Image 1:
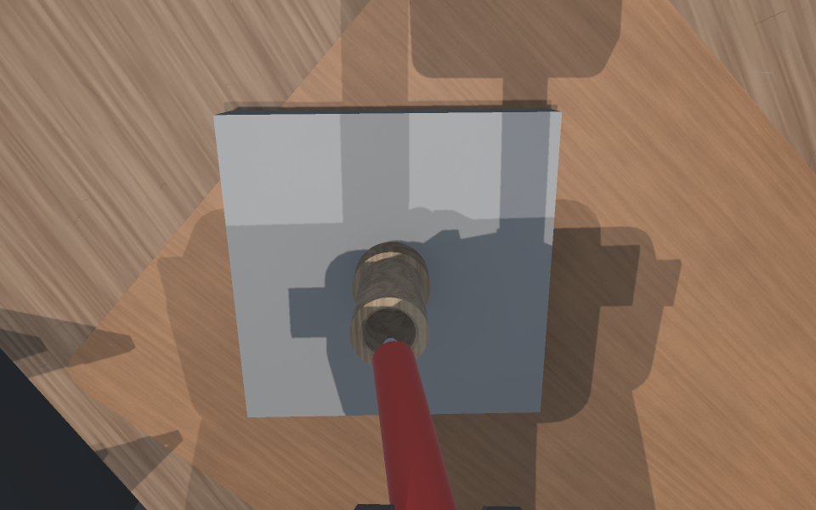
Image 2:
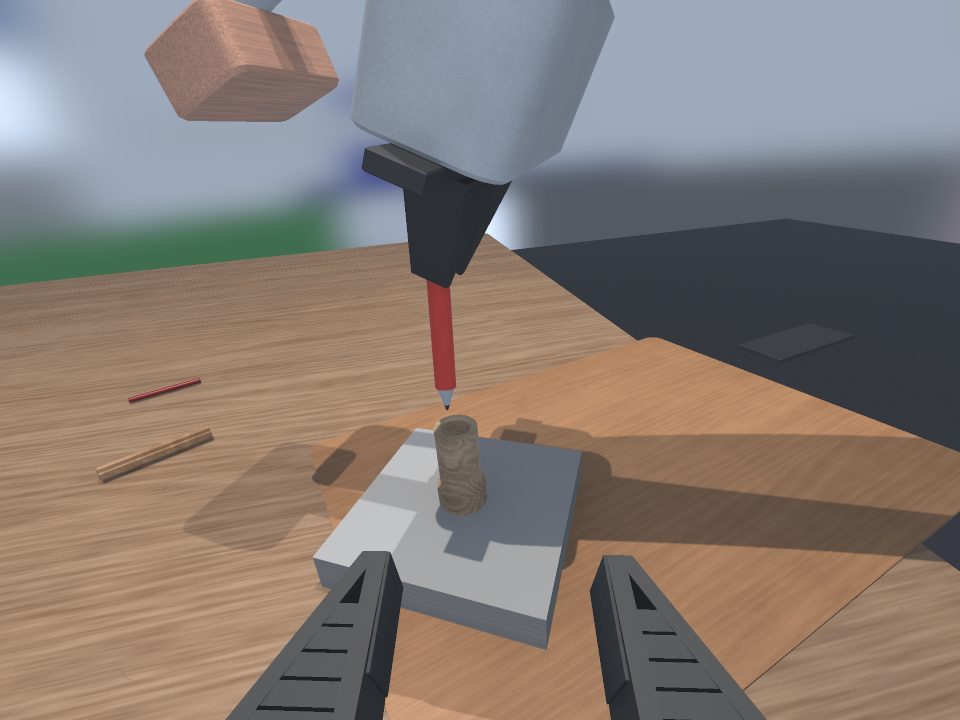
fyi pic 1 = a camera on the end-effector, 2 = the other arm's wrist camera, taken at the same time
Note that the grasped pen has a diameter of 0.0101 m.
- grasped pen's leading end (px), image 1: (389, 337)
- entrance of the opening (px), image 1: (389, 334)
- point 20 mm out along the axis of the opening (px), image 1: (387, 371)
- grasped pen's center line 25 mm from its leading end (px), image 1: (399, 388)
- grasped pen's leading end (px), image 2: (447, 409)
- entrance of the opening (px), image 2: (455, 426)
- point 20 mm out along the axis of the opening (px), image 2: (451, 390)
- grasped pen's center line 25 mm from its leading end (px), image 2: (443, 360)
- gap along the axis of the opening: 9.0 mm
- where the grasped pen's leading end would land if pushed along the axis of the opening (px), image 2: (449, 425)
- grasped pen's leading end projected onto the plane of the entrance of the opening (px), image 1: (389, 323)

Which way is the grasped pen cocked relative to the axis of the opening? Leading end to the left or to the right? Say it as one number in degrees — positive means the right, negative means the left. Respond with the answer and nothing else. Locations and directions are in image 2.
-2

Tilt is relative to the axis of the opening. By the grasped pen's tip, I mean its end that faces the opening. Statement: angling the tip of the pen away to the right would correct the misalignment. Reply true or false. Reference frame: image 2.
true

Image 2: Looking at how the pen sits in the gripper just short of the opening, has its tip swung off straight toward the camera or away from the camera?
Its tip has swung 6° toward the camera.

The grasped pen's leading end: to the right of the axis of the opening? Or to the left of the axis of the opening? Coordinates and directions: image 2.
left

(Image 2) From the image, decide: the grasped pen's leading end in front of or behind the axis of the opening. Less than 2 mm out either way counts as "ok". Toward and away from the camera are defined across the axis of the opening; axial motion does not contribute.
ok

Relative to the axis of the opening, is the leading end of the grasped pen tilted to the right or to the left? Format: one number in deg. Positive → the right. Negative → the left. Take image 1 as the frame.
-6

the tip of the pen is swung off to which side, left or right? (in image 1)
left
